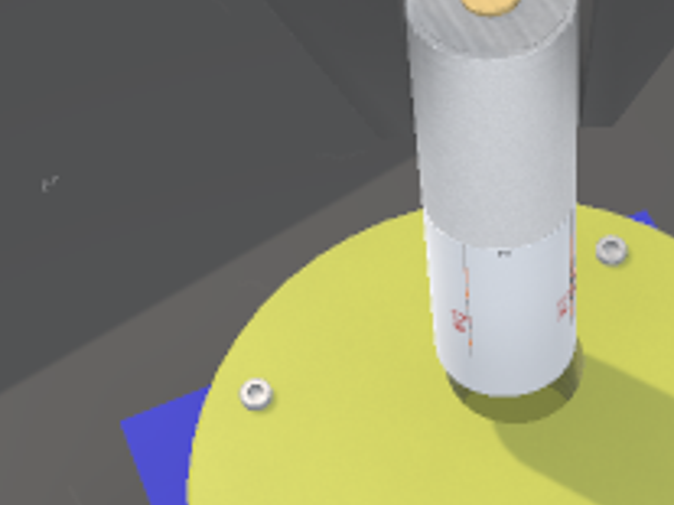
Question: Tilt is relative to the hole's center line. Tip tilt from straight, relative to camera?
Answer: 7° toward the camera.

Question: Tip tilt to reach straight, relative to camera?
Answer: 7° away from the camera.

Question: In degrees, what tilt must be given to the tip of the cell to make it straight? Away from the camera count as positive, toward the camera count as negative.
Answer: +7°

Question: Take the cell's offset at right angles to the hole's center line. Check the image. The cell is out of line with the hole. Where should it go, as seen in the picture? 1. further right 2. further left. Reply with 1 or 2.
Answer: 1

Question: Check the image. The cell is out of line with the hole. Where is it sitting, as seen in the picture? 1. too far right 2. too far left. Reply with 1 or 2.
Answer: 2

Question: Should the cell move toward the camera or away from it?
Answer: away
